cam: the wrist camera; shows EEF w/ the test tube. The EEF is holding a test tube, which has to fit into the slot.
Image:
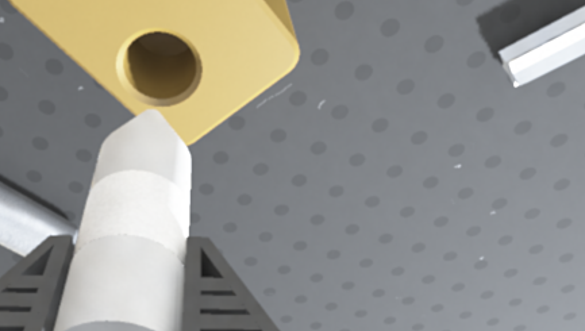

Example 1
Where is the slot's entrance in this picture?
(159, 69)

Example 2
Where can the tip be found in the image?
(151, 117)

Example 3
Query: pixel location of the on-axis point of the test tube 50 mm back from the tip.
(134, 237)

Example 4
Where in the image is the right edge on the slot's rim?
(196, 75)

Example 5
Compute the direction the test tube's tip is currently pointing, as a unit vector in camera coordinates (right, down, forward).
[0.01, -0.66, 0.75]

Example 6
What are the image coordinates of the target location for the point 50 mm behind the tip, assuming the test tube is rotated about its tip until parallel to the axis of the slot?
(134, 237)

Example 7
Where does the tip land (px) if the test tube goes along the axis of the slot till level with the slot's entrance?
(159, 65)

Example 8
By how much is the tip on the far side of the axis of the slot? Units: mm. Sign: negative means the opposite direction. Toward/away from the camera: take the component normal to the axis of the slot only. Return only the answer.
-1

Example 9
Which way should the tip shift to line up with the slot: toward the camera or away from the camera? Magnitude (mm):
away, 1 mm

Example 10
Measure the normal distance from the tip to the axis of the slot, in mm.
1 mm
